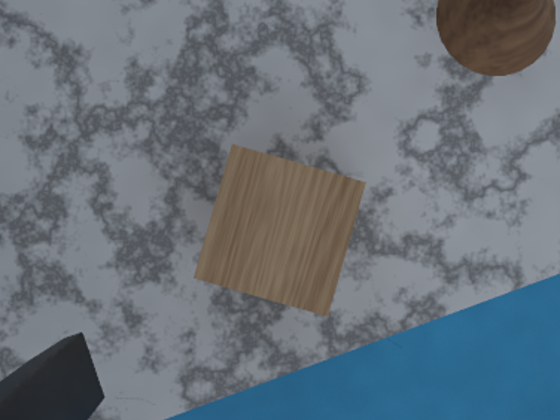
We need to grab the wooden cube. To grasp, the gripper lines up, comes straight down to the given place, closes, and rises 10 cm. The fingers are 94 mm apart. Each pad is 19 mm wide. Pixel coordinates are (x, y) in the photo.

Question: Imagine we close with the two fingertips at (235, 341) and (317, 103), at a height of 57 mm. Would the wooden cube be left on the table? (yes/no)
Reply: yes
